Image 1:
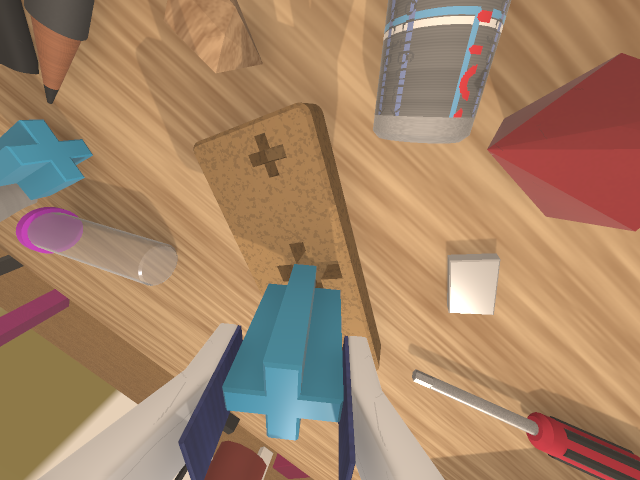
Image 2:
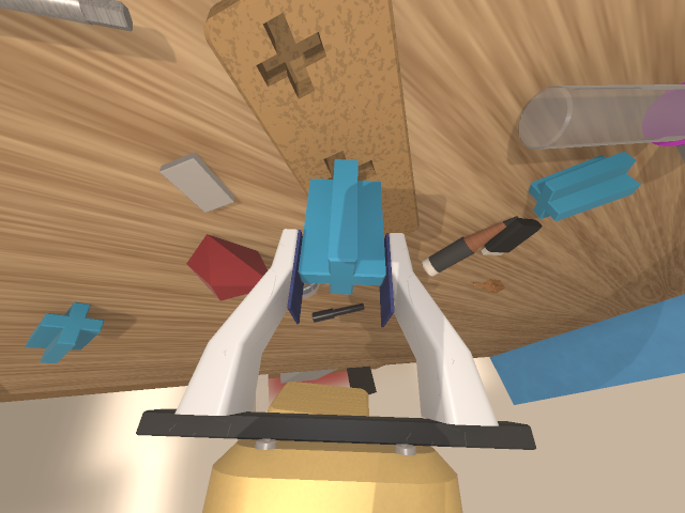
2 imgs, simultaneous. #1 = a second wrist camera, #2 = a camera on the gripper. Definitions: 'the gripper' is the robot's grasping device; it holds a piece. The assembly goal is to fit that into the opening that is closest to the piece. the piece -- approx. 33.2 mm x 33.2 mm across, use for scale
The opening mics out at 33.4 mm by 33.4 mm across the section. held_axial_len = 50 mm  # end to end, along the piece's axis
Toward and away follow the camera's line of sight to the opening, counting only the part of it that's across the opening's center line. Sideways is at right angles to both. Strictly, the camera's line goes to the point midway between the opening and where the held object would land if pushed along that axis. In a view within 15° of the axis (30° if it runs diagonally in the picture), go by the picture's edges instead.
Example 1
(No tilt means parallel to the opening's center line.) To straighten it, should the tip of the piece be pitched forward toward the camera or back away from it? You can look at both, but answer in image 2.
The tip should be pitched back away from the camera.

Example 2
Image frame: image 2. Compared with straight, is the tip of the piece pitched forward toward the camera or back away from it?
The tip is pitched forward toward the camera.

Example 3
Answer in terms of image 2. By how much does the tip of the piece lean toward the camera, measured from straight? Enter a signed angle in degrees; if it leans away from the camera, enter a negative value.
2°

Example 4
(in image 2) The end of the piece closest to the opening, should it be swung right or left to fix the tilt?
It should be swung left.

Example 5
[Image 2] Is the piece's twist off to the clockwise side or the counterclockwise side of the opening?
clockwise

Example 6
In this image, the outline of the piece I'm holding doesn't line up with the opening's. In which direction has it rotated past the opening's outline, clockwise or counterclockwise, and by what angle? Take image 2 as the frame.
Clockwise, 20°.

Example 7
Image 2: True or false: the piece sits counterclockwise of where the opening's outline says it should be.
False.

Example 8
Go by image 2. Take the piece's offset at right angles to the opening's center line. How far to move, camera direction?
5.3 mm away from the camera.

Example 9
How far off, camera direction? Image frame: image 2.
5.3 mm too close to the camera.
